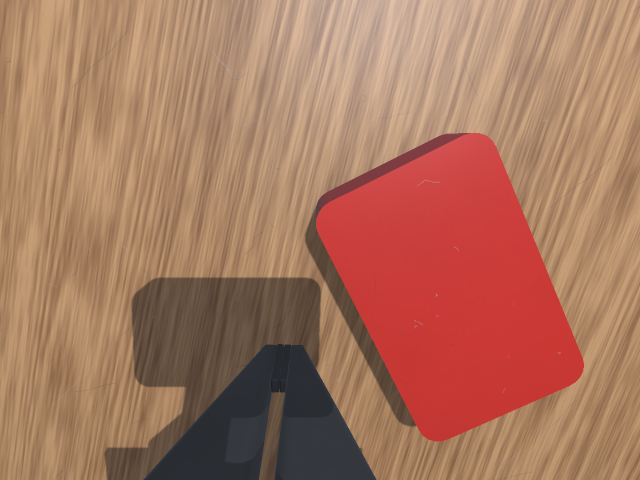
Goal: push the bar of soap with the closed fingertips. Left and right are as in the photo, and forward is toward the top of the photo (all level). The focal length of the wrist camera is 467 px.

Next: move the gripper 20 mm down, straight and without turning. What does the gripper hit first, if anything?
The table
